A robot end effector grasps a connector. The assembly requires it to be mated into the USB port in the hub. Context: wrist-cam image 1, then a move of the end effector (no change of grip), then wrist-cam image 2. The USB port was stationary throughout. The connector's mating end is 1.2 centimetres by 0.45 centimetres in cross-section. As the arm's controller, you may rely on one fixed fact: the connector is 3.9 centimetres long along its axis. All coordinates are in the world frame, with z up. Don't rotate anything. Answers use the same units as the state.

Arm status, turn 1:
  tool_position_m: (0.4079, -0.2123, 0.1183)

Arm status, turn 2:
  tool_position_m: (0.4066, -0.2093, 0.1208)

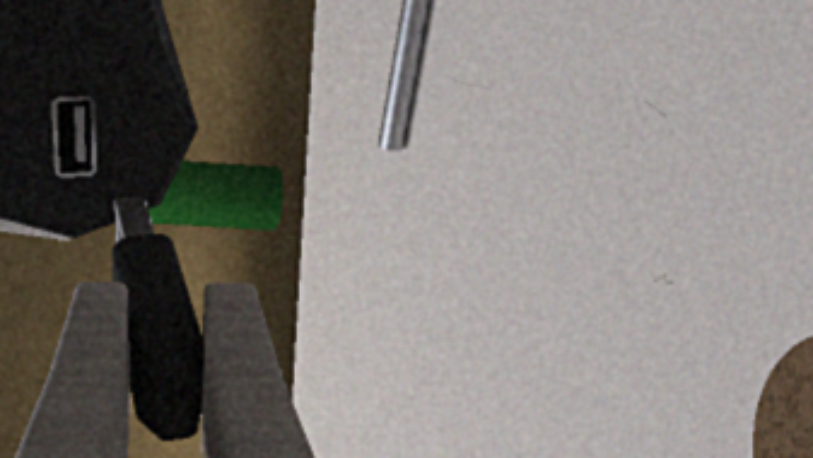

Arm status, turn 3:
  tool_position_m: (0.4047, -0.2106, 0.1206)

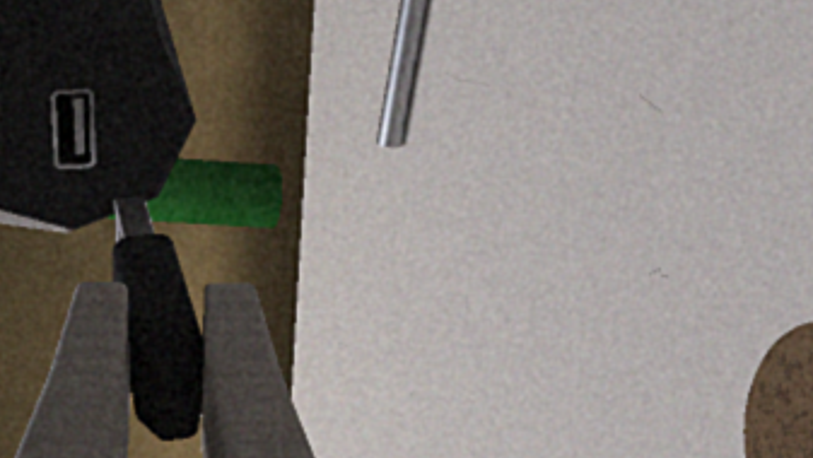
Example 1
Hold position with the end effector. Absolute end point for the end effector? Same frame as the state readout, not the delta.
(0.4047, -0.2106, 0.1206)
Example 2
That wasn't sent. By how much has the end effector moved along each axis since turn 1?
(-0.0032, 0.0017, 0.0023)
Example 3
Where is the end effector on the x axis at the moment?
0.4047 m
